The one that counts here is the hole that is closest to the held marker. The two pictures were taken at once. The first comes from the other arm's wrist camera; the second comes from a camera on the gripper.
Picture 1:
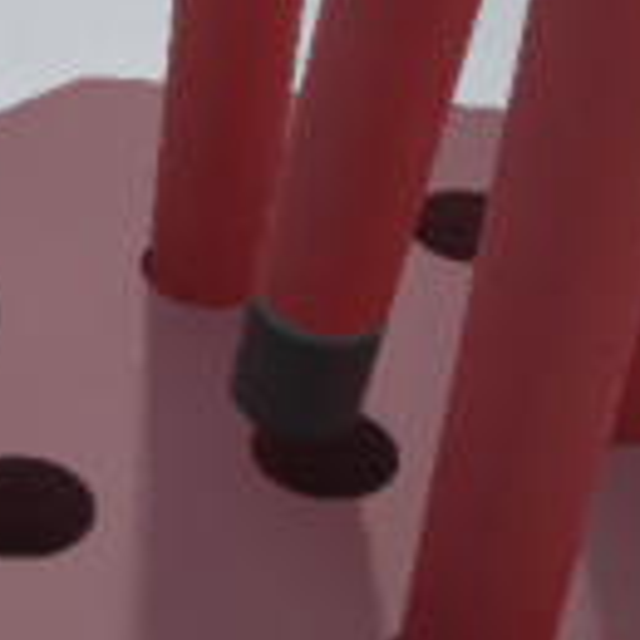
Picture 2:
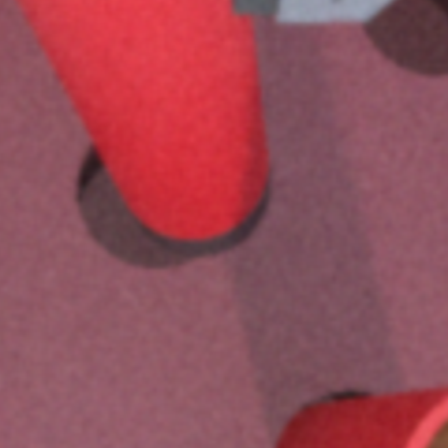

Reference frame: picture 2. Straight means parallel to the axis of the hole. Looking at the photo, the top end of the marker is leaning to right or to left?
left
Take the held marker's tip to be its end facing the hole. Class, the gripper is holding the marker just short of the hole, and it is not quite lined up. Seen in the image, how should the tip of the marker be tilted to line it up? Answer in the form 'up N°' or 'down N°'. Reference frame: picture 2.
up 3°
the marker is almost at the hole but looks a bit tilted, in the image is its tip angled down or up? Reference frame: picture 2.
its tip is angled down.
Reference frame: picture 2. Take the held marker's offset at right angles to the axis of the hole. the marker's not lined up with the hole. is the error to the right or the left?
to the right
